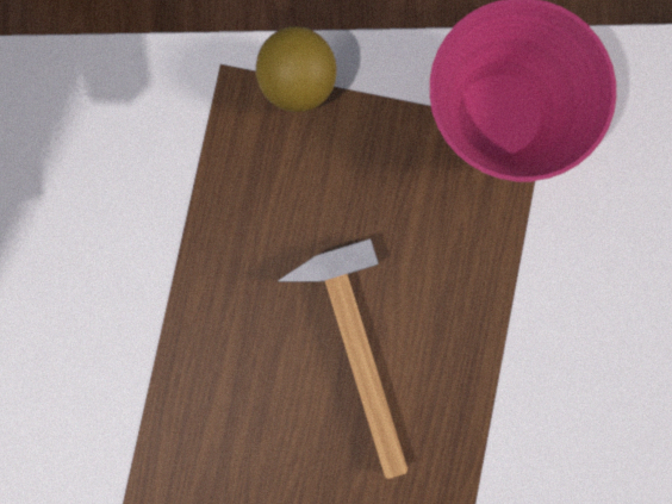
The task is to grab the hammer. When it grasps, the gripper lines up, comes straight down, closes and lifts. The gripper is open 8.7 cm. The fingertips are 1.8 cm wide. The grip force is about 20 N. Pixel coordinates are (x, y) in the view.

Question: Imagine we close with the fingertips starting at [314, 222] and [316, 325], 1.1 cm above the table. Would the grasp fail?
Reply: No
